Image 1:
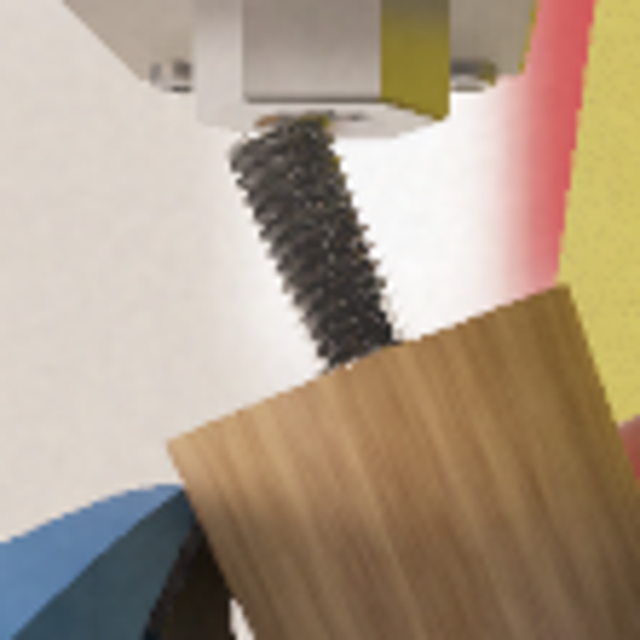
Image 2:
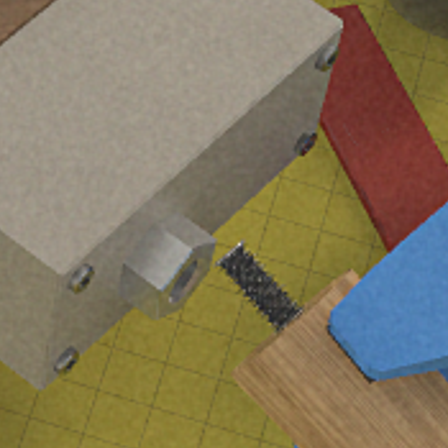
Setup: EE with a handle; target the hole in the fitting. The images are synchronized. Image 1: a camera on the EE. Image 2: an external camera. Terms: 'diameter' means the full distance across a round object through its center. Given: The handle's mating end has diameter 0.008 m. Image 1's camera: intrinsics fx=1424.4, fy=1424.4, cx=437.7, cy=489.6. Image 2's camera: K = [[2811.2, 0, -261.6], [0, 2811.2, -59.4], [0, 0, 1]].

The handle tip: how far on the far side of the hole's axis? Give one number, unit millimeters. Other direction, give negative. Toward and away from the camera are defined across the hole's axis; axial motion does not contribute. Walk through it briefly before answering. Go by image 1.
Image 1: tip at [274, 133], hole at [322, 123]
Image 2: tip at [227, 252], hole at [186, 280]
Let g be the gap along the axis, d the offset away from image 1's camera, and s the offset to the right in image 1
s ≈ -3.5 mm
In image 1 it looks 0.7 mm out along the axis: 0.98 g + 0.18 d = 0.7
In image 2 it looks -9.0 mm across the axis (down is positive): 0.77 d + 0.64 s = -9.0
Solving: g = 2.3 mm, d = -8.8 mm
Answer: -8.8
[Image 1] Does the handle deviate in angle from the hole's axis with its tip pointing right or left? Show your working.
Tip at [274, 133]
30 mm back along its center line: [433, 530]
If it were straight, that would be at [279, 560]
The difference has a component of 153.4 px right
At about 14.03 px/mm, that's 153.4 / 14.03 = 10.9 mm
Its rear end leans asin(10.9 / 30) = 21° that way, so its tip points left
Answer: Left
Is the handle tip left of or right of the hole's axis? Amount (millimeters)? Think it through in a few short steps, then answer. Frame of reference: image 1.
Tip at [274, 133], hole at [322, 123]
Gap along the axis ≈ 2.3 mm
Pushed straight in, it lands at [274, 99]
Its miss has a component of 47.7 px left
Scale that way ≈ 13.8 px/mm
Offset = 47.7 / 13.8 = 3.5 mm
Answer: Left, 3.5 mm
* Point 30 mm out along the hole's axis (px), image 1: [326, 516]
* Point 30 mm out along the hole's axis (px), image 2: [315, 375]
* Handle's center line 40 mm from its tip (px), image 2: [374, 414]
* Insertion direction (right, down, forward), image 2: [-0.71, -0.52, 0.47]
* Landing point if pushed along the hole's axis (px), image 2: [218, 245]
